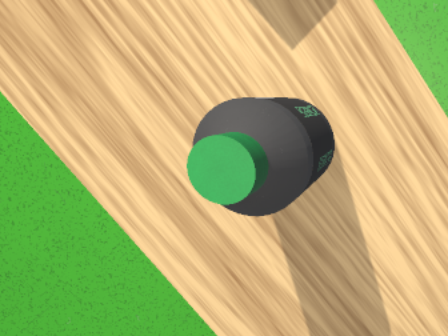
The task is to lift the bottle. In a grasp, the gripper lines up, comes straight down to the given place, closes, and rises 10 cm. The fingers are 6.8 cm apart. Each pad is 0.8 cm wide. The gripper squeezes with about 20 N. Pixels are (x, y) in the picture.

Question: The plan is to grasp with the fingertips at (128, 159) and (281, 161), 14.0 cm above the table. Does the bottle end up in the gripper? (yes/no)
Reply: yes
